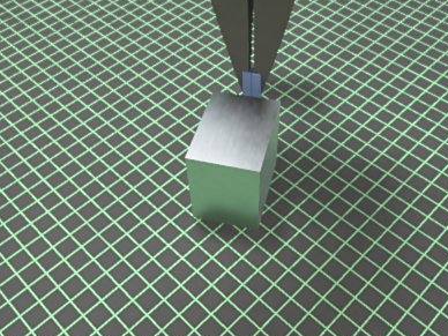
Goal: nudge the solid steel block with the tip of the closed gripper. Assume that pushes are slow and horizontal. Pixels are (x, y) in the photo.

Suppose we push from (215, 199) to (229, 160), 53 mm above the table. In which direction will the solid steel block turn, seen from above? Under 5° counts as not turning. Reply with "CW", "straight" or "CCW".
straight
